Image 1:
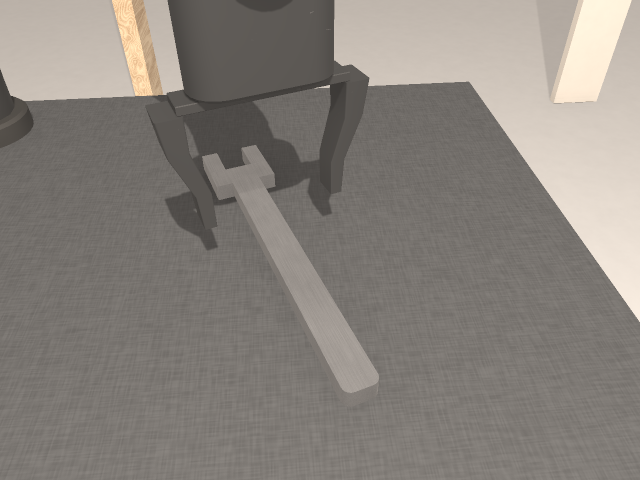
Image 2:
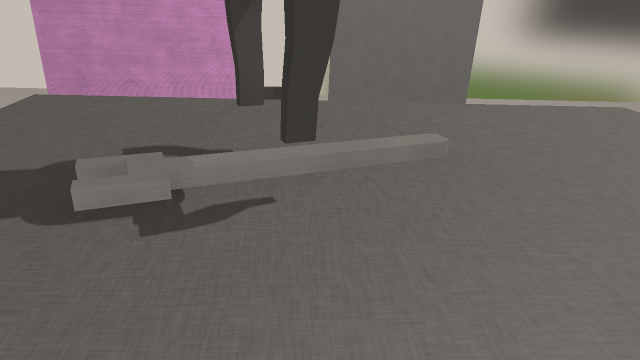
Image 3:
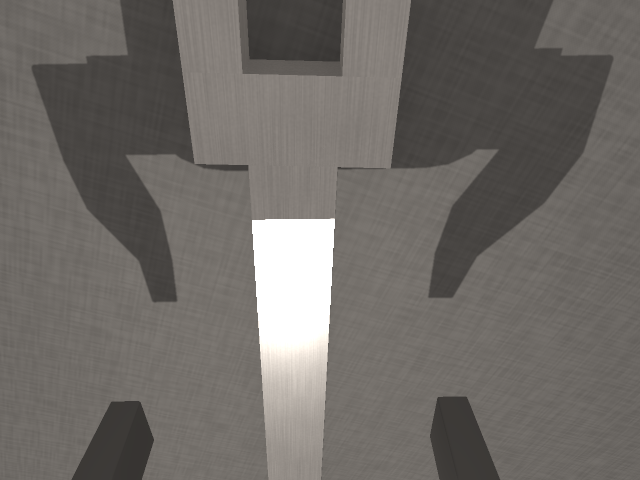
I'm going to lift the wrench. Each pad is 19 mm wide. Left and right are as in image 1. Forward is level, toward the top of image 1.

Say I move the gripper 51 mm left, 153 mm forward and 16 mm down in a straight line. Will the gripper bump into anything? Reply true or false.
false
